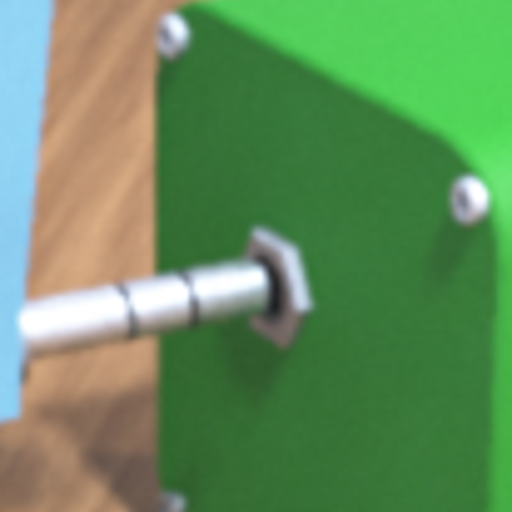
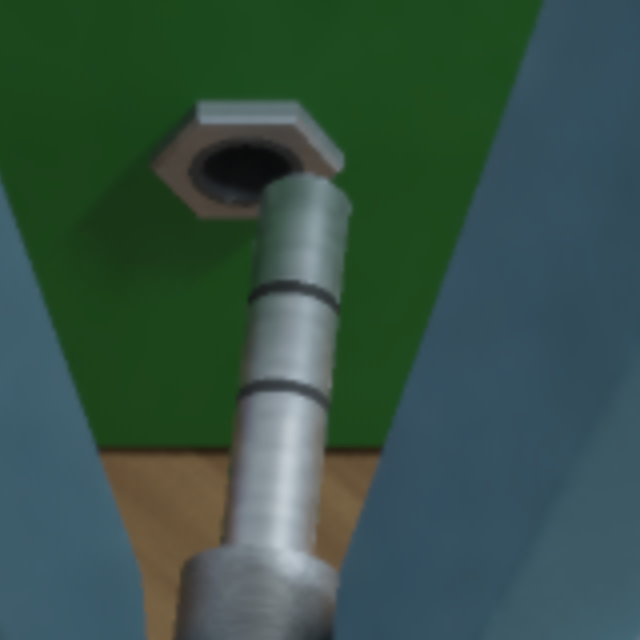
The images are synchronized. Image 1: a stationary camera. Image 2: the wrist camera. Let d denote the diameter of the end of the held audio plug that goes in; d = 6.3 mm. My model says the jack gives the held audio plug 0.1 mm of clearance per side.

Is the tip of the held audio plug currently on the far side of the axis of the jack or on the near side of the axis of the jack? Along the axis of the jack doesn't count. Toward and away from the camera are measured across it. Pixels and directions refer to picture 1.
Near side

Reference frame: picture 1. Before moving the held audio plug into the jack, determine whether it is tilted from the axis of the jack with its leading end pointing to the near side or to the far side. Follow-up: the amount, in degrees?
Near side, 6.2°

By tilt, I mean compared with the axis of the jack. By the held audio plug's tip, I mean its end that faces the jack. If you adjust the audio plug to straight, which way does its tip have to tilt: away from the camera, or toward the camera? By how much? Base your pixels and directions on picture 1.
Away from the camera, 6.2 degrees

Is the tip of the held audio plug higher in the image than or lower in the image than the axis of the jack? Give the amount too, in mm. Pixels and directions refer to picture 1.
Higher, 0.6 mm
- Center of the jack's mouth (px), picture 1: [267, 290]
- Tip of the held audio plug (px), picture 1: [260, 285]
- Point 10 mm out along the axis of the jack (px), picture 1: [190, 306]
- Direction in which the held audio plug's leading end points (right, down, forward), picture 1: [0.89, -0.24, 0.38]
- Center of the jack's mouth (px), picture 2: [246, 172]
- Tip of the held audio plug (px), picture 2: [305, 191]
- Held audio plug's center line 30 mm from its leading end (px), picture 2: [263, 581]
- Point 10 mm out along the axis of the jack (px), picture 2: [246, 293]
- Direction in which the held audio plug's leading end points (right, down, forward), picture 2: [0.10, -0.95, 0.28]
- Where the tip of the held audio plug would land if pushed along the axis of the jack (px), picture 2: [305, 150]
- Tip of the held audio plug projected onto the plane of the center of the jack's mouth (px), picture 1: [286, 280]
